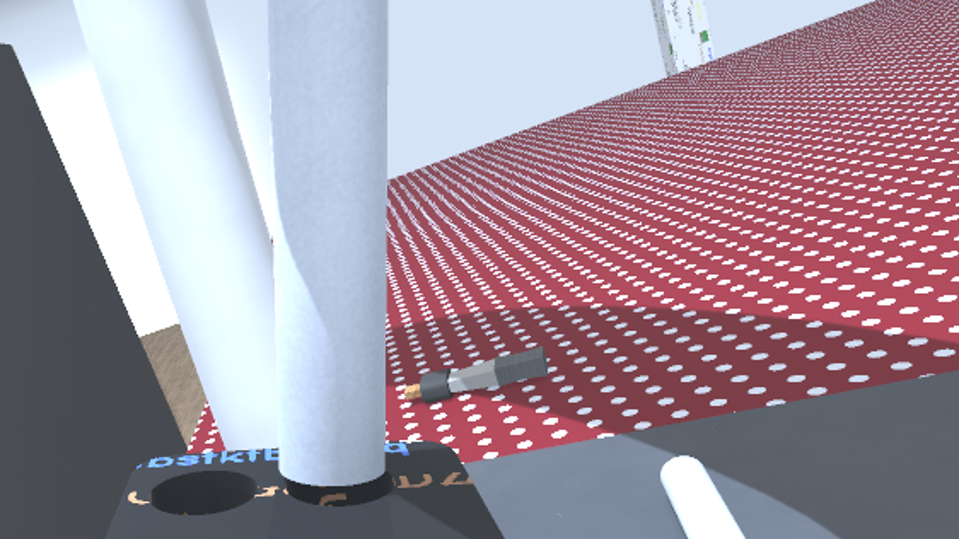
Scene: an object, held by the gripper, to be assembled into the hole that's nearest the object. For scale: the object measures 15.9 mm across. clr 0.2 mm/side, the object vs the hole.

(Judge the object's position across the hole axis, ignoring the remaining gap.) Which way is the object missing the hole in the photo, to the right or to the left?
It's missing it to the left.
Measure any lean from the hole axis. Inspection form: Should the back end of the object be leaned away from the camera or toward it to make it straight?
The back end should be leaned 3.2° toward the camera.
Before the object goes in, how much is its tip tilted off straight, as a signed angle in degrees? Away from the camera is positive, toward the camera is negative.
-3.2°
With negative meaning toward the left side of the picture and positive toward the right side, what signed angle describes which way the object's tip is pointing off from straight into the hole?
-2.1°
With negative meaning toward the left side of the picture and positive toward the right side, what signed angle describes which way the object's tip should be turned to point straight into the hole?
+2.1°
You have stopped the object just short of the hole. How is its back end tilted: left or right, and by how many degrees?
Right, 2.1°
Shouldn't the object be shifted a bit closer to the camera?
Yes
